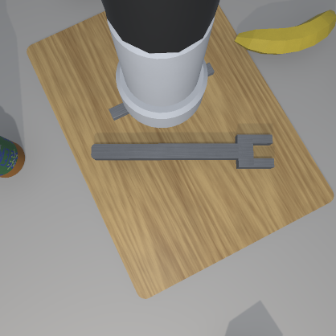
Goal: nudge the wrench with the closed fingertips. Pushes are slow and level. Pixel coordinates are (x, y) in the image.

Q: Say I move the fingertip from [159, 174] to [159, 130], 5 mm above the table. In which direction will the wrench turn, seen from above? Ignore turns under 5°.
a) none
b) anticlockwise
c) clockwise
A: c

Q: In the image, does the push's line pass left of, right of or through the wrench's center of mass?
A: Left of it

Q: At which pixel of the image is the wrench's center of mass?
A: [189, 151]

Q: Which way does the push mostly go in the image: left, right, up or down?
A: up
